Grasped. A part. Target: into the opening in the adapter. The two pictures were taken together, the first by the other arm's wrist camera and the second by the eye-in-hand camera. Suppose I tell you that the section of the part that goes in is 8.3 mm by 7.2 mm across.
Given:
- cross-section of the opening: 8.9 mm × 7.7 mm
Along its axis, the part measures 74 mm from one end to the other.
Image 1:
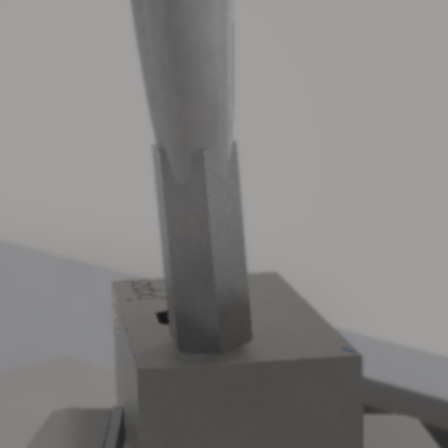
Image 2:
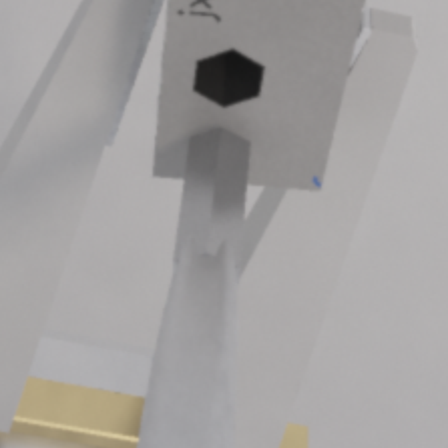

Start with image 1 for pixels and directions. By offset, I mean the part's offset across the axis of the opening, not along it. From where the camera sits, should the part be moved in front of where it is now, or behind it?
behind
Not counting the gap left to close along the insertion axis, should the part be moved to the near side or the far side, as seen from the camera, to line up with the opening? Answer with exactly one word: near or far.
far
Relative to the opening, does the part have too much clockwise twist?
No.
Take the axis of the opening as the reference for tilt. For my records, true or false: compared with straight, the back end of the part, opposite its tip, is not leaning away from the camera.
True
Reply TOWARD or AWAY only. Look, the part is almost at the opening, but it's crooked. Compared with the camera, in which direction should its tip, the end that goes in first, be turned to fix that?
TOWARD
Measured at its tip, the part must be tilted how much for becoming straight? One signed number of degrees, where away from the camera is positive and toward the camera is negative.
-3.7°
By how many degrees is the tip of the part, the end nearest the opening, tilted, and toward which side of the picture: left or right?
3.1° to the right
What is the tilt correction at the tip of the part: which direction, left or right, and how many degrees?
Left, 3.1°
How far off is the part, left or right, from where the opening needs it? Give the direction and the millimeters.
2 mm right
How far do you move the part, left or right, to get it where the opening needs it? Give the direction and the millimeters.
2 mm left
